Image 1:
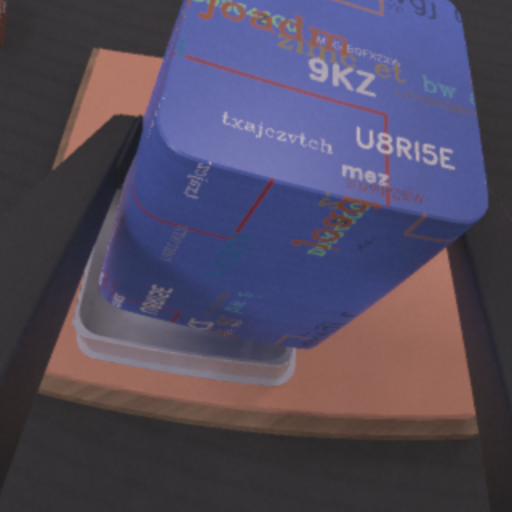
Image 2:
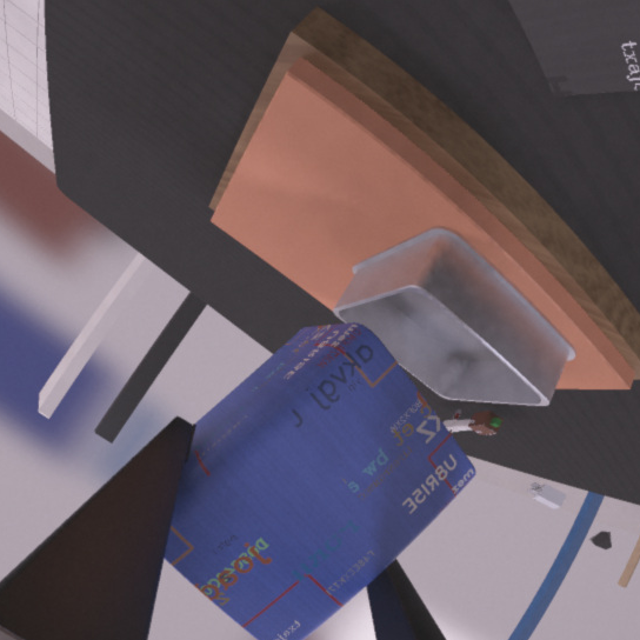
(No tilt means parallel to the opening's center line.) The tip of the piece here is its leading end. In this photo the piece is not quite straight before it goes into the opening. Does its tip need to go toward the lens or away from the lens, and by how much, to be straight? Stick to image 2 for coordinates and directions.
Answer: Toward the lens, 3.4°
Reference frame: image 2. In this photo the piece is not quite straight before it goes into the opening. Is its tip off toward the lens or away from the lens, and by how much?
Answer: Away from the lens, 3.4°
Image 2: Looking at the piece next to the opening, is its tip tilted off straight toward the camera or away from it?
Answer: Its tip is tilted off away from the camera.
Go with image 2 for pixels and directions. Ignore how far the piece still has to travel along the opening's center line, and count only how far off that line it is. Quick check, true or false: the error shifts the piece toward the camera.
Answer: True
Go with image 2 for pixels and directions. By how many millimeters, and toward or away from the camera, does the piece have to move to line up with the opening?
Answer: 4 mm away from the camera.
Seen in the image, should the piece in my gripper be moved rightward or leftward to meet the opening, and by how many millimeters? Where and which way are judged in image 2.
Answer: Rightward, 8 mm
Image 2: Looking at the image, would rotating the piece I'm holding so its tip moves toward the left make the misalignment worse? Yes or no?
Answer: No
